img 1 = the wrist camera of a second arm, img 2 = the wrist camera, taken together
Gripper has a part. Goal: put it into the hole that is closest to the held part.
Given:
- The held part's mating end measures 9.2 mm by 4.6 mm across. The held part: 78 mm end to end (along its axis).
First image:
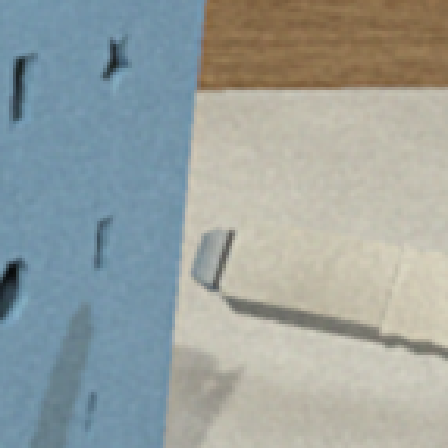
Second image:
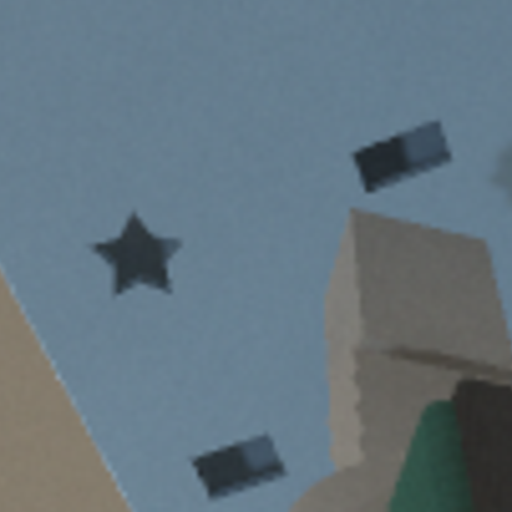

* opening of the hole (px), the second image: (402, 157)
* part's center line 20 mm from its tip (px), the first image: (319, 281)
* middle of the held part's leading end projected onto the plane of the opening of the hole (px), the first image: (102, 236)
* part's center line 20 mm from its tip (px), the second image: (413, 337)
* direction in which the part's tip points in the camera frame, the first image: [-0.92, -0.20, 0.34]
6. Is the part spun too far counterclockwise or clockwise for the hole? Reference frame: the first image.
Clockwise
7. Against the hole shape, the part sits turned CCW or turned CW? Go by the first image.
CW
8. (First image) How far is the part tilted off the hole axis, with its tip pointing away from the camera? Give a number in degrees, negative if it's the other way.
-2
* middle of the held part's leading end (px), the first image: (198, 257)
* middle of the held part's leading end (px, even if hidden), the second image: (399, 241)
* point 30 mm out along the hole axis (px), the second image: (427, 294)
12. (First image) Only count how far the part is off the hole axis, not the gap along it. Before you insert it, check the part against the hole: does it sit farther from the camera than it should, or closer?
Closer
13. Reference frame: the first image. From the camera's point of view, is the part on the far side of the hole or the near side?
The near side
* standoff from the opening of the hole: 1.70 cm
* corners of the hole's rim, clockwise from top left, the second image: (351, 152), (438, 118), (452, 161), (366, 194)
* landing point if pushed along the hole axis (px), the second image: (387, 167)
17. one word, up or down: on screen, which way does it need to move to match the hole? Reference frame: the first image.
down
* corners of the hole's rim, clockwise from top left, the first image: (98, 221), (112, 215), (108, 270), (94, 277)
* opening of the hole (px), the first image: (103, 246)
